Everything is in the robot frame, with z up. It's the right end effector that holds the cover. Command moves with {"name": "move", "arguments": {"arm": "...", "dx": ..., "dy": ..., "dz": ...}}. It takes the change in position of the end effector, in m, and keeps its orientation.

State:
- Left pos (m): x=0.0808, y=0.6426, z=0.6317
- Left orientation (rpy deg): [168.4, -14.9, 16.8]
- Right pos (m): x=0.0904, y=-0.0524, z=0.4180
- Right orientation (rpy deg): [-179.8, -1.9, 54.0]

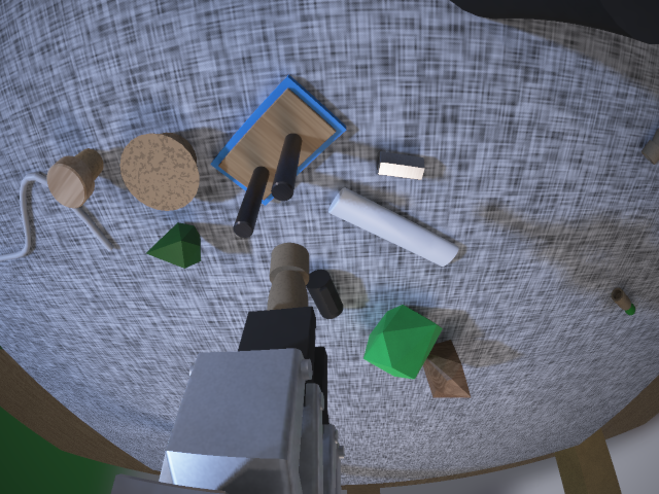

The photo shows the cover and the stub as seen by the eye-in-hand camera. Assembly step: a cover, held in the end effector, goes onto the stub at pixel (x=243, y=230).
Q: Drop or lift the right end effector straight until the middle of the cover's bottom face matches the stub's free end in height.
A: {"name": "move", "arguments": {"arm": "right", "dx": 0.0000, "dy": 0.0000, "dz": -0.0214}}
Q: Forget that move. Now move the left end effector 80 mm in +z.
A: {"name": "move", "arguments": {"arm": "left", "dx": 0.0000, "dy": 0.0000, "dz": 0.0800}}
